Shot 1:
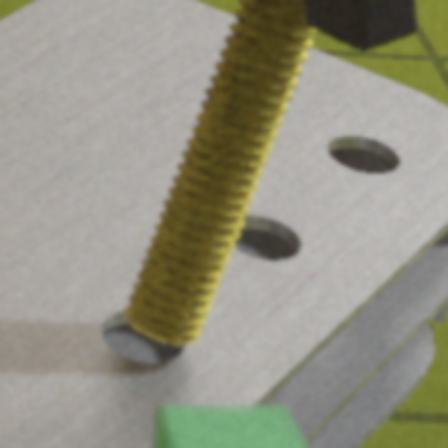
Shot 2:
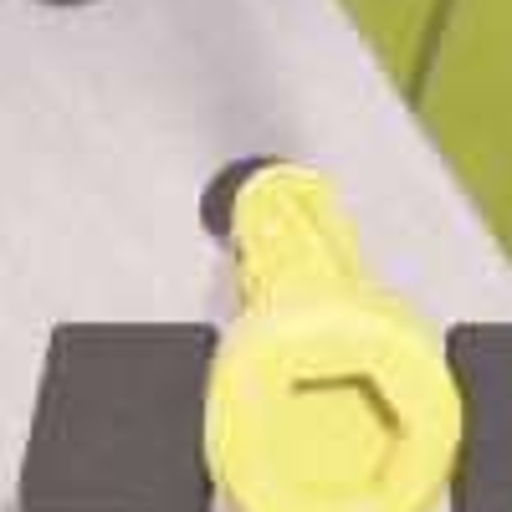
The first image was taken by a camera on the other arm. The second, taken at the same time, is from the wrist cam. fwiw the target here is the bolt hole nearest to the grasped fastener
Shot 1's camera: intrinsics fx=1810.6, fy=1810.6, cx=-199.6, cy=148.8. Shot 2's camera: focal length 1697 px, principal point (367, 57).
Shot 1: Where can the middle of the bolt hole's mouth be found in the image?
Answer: (143, 335)

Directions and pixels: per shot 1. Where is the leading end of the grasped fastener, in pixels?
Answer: (160, 326)

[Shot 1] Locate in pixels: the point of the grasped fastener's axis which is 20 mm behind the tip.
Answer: (215, 181)

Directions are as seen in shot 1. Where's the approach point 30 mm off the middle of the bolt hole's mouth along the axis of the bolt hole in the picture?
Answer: (186, 134)

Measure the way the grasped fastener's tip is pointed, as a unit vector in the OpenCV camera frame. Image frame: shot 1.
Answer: [-0.26, 0.90, 0.35]

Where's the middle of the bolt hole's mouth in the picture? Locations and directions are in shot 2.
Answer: (255, 206)

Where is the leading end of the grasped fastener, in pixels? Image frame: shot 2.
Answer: (285, 213)

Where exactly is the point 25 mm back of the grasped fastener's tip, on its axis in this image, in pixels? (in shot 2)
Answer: (302, 290)

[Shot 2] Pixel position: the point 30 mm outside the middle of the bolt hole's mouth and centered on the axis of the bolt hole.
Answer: (320, 381)

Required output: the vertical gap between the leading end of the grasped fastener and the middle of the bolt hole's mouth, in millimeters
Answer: 3.2

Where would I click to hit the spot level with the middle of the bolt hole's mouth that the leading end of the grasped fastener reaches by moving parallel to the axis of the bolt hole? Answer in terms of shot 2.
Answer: (278, 198)

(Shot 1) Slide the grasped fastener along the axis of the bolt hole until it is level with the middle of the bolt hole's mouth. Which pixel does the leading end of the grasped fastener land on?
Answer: (156, 346)

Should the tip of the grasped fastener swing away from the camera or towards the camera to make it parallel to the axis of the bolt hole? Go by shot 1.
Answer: Away

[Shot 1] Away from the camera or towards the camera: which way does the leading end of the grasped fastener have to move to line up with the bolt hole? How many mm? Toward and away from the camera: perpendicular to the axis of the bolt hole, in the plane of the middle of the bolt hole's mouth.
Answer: 1.5 mm away

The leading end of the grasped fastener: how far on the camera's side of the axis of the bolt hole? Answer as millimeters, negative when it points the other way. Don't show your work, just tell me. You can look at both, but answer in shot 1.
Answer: 1.5

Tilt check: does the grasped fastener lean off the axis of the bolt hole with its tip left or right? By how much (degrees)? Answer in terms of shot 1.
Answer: 7.6° left

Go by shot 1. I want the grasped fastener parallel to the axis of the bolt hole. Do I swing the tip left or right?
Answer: Right

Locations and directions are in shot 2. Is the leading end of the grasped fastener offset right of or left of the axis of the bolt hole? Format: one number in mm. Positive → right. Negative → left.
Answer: 2.4
